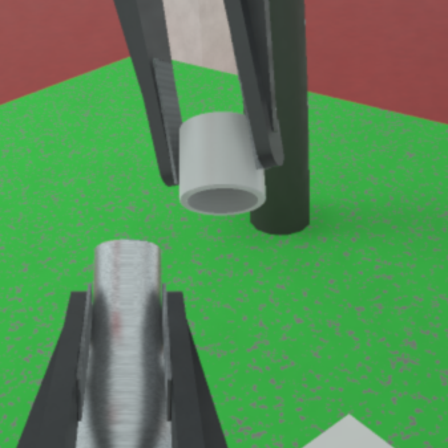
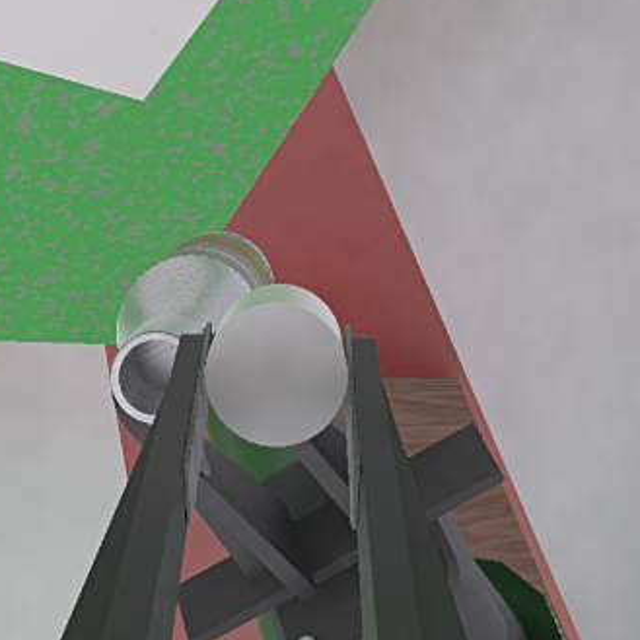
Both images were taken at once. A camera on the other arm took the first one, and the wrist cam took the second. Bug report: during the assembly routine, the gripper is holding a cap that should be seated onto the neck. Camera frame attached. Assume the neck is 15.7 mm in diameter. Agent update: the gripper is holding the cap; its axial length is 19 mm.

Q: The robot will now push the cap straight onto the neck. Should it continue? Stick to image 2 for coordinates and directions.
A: No. Move the cap 21.3 mm left and 7.4 mm down in the image. Then push it straight on.
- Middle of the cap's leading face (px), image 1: (222, 201)
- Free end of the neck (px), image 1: (127, 249)
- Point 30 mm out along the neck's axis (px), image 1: (128, 135)
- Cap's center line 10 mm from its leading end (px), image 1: (221, 162)
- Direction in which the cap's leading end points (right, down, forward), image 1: [-0.02, 0.90, -0.44]
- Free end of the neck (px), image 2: (156, 377)
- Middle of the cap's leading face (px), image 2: (279, 347)
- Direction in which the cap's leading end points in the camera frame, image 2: [0.01, 0.04, 1.00]
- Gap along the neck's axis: 10.6 mm
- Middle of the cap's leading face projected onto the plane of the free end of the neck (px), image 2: (281, 334)
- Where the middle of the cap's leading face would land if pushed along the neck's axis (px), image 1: (224, 244)
